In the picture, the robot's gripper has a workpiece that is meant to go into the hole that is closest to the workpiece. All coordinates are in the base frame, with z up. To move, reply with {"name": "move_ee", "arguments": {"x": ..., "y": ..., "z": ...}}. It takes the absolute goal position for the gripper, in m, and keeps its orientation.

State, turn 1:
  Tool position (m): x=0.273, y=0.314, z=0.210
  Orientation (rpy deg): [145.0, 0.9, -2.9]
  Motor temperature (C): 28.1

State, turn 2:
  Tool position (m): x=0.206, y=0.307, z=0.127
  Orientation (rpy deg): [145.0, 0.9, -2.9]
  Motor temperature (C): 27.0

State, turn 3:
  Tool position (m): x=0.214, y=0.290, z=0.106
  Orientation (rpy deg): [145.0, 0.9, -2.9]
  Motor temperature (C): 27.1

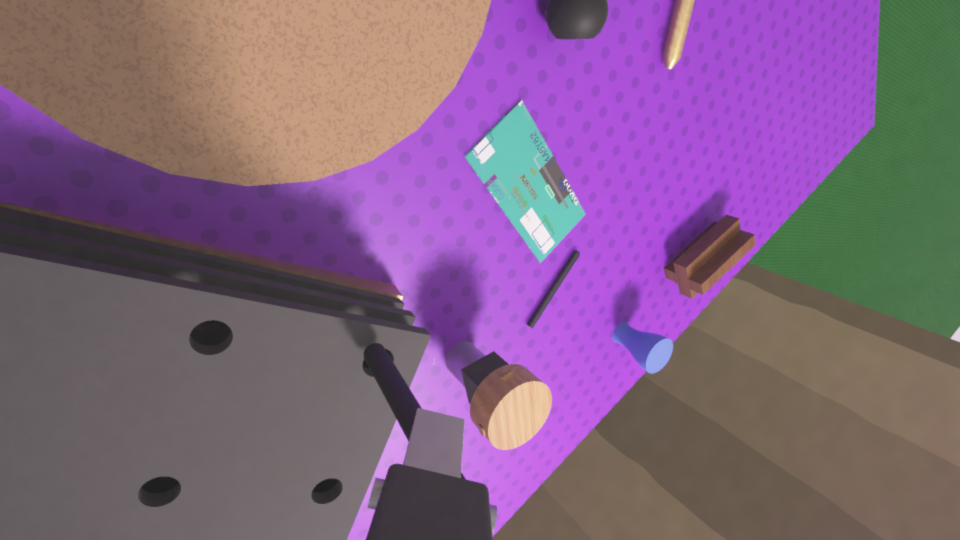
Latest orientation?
[145.0, 0.9, -2.9]

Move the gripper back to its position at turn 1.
{"name": "move_ee", "arguments": {"x": 0.273, "y": 0.314, "z": 0.210}}
